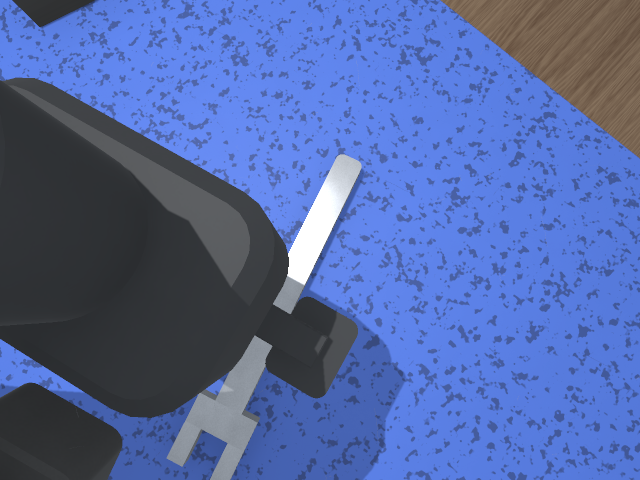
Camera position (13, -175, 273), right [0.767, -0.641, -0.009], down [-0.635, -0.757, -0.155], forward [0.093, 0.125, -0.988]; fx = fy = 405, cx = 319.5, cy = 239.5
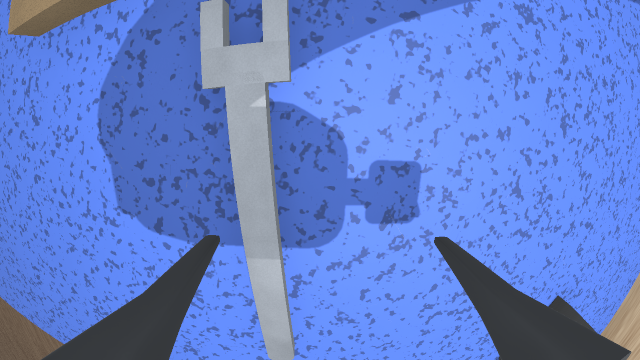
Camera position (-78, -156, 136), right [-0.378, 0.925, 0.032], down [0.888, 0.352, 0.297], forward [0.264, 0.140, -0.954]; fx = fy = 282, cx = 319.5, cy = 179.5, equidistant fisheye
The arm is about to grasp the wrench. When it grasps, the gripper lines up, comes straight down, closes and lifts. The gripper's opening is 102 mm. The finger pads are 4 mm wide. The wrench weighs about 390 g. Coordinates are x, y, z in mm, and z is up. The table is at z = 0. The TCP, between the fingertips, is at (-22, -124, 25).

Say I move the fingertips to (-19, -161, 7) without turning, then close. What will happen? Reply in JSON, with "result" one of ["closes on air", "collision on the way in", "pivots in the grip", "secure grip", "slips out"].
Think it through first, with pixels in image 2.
Open fingertips: (167, 200) and (359, 205)
Their height above the table: 7 mm
Way in: clear.
The fingers overlap it by 4 mm from their tips.
Width at the pads: 18 mm
Once gripped, the pads press on it head-on.
Weight: about 390 g
Center of mass: (257, 201), 1 mm horizontally from the middle of where it's gripped
The pads can hold that.
Answer: {"result": "secure grip"}
